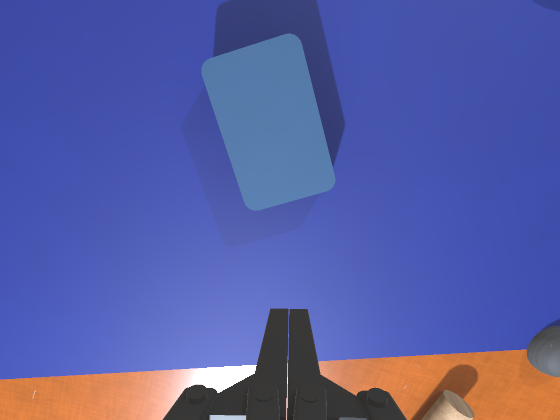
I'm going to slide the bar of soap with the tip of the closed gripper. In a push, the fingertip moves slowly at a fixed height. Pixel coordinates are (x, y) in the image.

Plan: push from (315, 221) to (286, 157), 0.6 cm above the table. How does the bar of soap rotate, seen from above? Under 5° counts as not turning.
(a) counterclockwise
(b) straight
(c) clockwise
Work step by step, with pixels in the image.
In the image, it goes mostly up.
The center of mass is at (272, 128).
The push's line passes through the center of mass.
Pushing up, through the center of mass, slides it with almost no turn.
Answer: b
